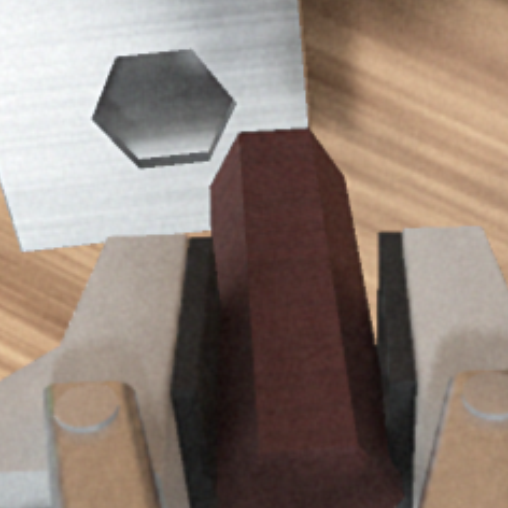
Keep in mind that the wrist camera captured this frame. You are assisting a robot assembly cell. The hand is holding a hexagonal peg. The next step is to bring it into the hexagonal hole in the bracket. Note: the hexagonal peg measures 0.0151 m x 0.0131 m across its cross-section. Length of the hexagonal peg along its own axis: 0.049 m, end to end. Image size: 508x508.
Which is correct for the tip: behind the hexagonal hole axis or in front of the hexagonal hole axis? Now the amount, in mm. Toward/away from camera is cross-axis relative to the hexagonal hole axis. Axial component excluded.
0 mm

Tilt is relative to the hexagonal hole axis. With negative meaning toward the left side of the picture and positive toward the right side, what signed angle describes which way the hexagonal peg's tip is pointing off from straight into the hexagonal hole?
+2°

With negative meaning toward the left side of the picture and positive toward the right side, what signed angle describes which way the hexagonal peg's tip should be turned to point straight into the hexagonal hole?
-2°

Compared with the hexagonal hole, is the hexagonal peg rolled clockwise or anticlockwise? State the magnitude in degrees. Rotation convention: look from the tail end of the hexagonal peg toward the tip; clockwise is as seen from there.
clockwise, 2°

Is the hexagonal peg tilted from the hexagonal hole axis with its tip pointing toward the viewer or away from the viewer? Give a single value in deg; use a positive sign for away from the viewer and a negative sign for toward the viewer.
1
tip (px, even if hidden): [277, 179]
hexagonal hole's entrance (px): [164, 111]
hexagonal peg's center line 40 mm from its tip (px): [304, 434]
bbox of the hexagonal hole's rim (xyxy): [93, 49, 233, 168]
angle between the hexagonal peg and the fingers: 4°
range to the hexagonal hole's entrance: 14.2 cm
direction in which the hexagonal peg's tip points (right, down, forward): [-0.11, -0.69, 0.72]
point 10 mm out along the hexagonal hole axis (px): [165, 156]
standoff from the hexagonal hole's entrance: 16 mm
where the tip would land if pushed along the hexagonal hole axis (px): [265, 105]
